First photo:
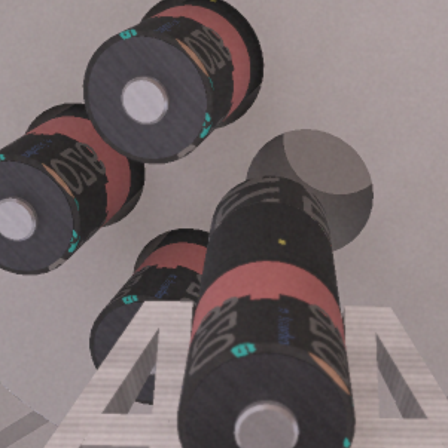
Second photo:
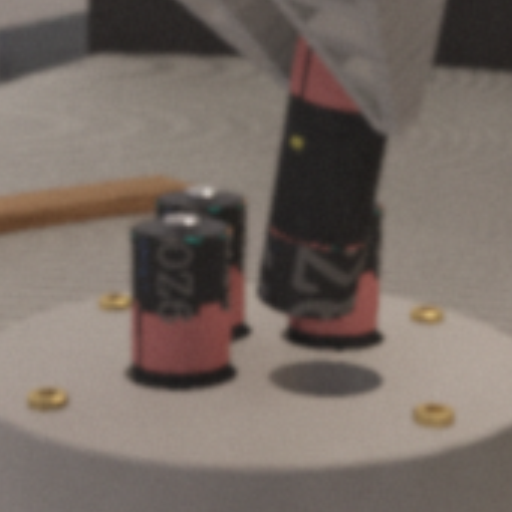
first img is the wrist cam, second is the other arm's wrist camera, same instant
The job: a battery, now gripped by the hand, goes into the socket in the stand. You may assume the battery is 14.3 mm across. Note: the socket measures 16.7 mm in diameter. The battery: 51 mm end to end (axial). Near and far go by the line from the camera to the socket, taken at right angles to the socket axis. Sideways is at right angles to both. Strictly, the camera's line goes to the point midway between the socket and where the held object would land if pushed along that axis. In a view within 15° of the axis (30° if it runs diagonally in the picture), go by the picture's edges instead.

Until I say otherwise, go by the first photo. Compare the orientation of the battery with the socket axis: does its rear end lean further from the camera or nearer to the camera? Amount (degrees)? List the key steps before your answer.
Tip at (270, 232)
50 mm back along its center line: (266, 426)
If it were straight, that would be at (154, 428)
The difference has a component of 49.8 px nearer to the camera
At about 10.69 px/mm, that's 49.8 / 10.69 = 4.7 mm
Its rear end leans asin(4.7 / 50) = 5° that way, so its tip points further from the camera
Answer: 5 degrees nearer
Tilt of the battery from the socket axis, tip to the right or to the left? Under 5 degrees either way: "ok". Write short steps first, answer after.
Tip at (270, 232)
50 mm back along its center line: (266, 426)
If it were straight, that would be at (154, 428)
The difference has a component of 95.7 px to the right
At about 12.55 px/mm, that's 95.7 / 12.55 = 7.6 mm
Its rear end leans asin(7.6 / 50) = 9° that way, so its tip points to the left
Answer: Left
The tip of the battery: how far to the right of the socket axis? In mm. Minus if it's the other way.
-1.7
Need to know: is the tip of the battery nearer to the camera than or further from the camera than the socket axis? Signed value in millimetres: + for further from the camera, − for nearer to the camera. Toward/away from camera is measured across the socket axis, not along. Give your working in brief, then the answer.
The first photo: tip at (270, 232), socket at (308, 193)
The second photo: tip at (304, 301), socket at (325, 378)
Let g be the gap along the axis, d the offset away from the first photo's camera, and s the offset to the right in the first photo
s ≈ -1.7 mm
In the first photo it looks 6.4 mm out along the axis: 0.32 g + 0.95 d + 0.02 s = 6.4
In the second photo it looks 10.8 mm out along the axis: 0.95 g - 0.1 d - 0.31 s = 10.8
Solving: g = 11.1 mm, d = 3.0 mm
Answer: 3.0
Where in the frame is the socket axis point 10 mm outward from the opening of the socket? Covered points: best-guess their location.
(296, 216)
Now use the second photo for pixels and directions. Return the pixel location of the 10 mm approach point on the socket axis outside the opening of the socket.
(328, 311)
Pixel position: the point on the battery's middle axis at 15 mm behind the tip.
(322, 203)
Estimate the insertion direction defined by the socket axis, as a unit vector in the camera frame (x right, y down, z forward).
[-0.04, 0.90, 0.44]
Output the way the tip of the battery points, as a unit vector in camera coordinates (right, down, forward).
[-0.18, 0.83, 0.53]
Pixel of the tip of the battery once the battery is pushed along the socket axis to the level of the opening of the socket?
(302, 375)
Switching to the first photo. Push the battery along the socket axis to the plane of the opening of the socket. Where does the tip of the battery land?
(286, 205)
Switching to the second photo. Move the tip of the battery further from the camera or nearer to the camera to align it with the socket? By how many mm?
0.8 mm nearer
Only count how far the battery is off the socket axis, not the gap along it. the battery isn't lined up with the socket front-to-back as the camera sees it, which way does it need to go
forward, toward the camera
